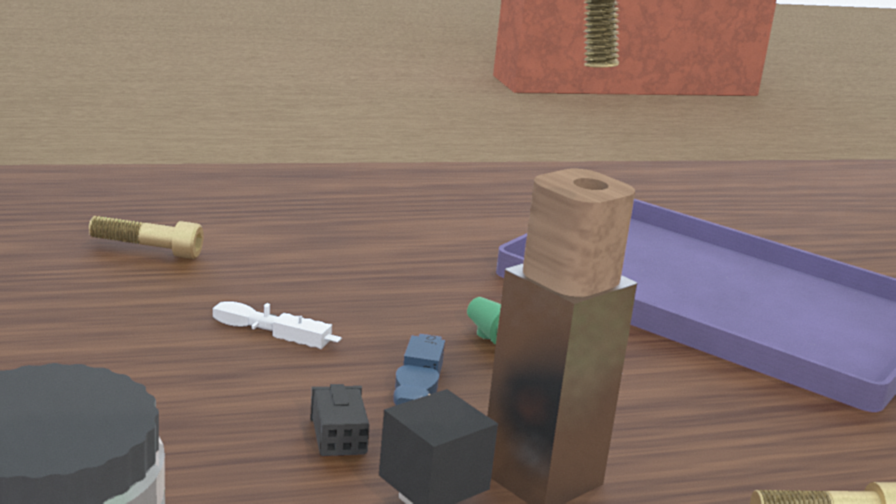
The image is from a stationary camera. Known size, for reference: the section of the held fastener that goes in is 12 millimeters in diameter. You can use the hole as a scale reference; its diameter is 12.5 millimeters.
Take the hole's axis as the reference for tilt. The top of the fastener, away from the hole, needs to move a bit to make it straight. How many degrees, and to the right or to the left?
8.4° to the right
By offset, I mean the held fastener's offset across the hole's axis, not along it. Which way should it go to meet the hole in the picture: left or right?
Right
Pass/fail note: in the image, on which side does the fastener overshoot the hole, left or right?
Left
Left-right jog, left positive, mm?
-2.3 mm
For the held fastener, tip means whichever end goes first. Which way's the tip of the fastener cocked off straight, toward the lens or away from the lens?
Toward
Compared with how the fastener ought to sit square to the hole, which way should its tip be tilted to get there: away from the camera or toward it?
Away from the camera
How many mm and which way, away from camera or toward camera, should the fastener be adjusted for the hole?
3.3 mm toward the camera.
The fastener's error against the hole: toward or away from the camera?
Away
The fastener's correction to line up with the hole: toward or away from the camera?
Toward
